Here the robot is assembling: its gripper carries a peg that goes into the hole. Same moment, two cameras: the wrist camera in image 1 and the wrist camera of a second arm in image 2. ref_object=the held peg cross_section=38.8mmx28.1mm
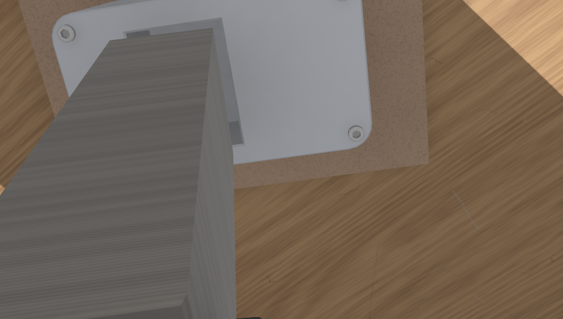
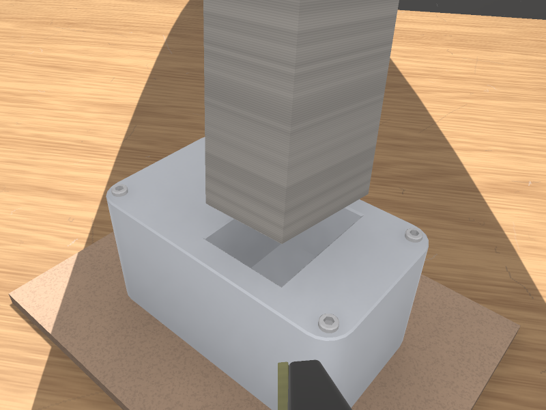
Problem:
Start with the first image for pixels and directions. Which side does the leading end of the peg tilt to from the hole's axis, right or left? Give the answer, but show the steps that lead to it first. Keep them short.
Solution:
Leading end at (175, 98)
50 mm back along its center line: (154, 189)
If it were straight, that would be at (128, 162)
The difference has a component of 22.7 px right
At about 4.88 px/mm, that's 22.7 / 4.88 = 4.7 mm
Its back end leans asin(4.7 / 50) = 5° that way, so its leading end points left
Answer: left
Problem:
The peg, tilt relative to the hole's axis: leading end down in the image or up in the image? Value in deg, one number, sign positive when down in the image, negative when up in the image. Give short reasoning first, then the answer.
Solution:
Leading end at (175, 98)
50 mm back along its center line: (154, 189)
If it were straight, that would be at (128, 162)
The difference has a component of 28.5 px down in the image
At about 4.51 px/mm, that's 28.5 / 4.51 = 6.3 mm
Its back end leans asin(6.3 / 50) = 7° that way, so its leading end points up in the image
Answer: -7
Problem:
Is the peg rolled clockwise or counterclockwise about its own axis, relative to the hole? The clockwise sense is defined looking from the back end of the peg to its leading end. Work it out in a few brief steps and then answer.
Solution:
Across its leading end, its midline runs from (130, 104) to (220, 93)
Matched to the hole, that would run from (130, 106) to (220, 91)
So it's rolled about 2° clockwise
Answer: clockwise
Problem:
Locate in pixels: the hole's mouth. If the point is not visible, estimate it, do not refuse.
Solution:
(186, 91)
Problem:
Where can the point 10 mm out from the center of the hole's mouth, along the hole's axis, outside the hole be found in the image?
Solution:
(180, 99)
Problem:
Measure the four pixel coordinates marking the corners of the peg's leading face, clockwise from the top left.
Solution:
(114, 42), (210, 30), (230, 149), (144, 160)
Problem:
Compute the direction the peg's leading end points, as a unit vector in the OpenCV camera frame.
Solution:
[-0.09, -0.48, 0.87]
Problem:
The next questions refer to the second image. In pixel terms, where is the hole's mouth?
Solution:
(285, 225)
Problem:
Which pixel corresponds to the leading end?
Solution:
(289, 200)
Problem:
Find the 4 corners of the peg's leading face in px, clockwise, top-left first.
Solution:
(209, 205), (295, 167), (364, 196), (281, 244)
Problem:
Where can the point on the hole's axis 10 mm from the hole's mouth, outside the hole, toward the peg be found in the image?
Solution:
(286, 199)
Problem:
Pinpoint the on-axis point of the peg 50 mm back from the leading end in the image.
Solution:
(303, 18)
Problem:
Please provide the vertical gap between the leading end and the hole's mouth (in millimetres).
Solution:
10.3 mm
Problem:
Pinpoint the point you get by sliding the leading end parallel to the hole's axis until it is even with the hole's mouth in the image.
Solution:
(288, 228)
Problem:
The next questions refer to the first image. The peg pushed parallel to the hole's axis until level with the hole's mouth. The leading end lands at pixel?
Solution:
(182, 90)
